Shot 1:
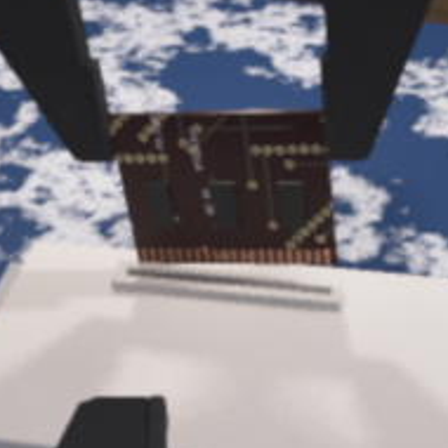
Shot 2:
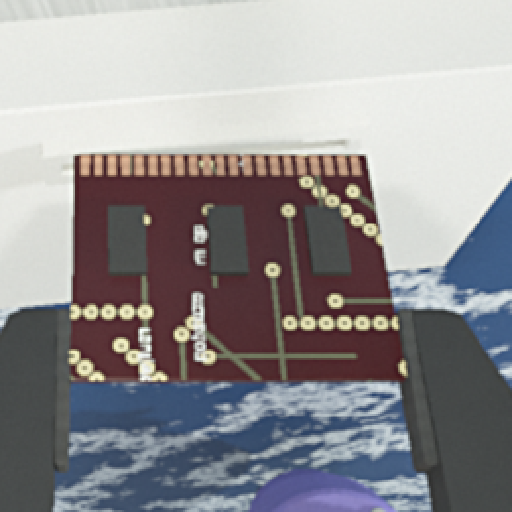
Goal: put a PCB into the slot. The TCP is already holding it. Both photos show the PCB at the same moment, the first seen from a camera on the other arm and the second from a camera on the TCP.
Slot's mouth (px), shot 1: [227, 280]
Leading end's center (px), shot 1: [236, 262]
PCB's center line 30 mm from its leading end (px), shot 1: [218, 139]
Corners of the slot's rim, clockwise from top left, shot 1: [129, 268], [330, 287], [329, 293], [127, 273]
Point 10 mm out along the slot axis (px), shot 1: [226, 242]
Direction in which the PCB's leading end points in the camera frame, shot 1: [0.12, 0.75, 0.65]
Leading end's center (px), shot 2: [219, 155]
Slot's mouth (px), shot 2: [205, 157]
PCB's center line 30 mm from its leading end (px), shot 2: [234, 339]
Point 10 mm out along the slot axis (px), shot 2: [216, 211]
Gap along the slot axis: 2.4 mm
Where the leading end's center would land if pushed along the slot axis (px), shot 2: [216, 143]
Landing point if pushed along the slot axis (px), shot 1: [237, 271]
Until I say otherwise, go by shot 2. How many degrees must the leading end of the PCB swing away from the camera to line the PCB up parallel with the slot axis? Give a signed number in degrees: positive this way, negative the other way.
-1
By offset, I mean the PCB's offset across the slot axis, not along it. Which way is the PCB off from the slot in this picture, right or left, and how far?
Right, 2.1 mm
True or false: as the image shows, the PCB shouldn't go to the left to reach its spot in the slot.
False
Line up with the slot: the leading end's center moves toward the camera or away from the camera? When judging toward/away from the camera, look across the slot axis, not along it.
Away
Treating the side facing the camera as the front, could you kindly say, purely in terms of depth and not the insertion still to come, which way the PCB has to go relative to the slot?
Toward the back
